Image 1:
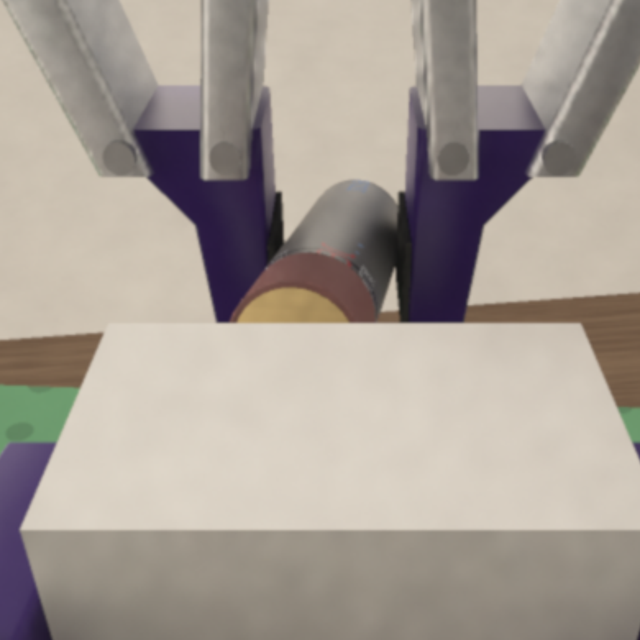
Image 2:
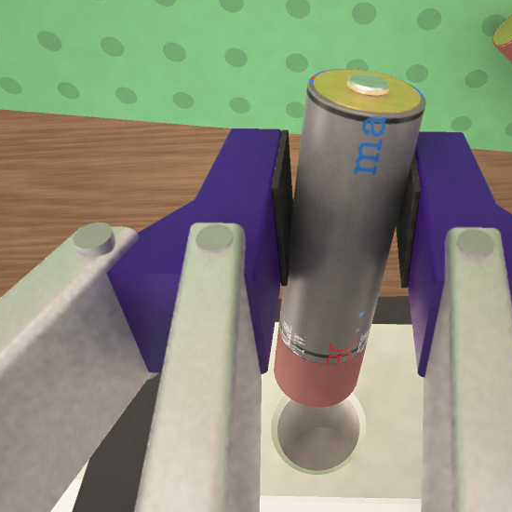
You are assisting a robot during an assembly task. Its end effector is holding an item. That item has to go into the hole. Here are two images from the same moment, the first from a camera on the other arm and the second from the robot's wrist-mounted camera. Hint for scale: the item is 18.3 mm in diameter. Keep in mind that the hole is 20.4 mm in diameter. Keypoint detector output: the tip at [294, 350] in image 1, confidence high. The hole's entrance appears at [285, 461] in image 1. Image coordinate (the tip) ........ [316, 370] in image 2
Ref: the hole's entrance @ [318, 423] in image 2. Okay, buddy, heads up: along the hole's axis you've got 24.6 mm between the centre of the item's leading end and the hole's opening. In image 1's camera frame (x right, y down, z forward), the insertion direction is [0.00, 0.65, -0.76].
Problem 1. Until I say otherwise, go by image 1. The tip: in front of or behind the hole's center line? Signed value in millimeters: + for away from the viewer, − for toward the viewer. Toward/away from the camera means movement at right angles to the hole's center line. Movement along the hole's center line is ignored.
-0.2
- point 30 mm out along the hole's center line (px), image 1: [296, 332]
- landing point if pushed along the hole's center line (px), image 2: [318, 424]
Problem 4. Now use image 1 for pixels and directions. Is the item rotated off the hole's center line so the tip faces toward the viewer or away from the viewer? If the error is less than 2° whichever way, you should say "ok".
toward
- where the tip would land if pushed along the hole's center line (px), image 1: [285, 459]
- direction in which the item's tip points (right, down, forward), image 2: [-0.15, 0.85, 0.51]
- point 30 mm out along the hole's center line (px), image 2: [315, 355]
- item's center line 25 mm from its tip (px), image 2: [331, 284]
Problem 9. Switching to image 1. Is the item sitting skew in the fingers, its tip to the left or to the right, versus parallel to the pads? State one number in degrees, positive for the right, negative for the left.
-8
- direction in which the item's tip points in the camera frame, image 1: [-0.13, 0.53, -0.84]
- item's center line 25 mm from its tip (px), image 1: [324, 293]
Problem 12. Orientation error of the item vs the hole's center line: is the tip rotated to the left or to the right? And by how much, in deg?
9° left
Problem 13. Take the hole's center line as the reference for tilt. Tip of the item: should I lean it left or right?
Right.
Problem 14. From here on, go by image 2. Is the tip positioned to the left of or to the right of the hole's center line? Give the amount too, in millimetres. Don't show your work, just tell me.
0.1 mm left
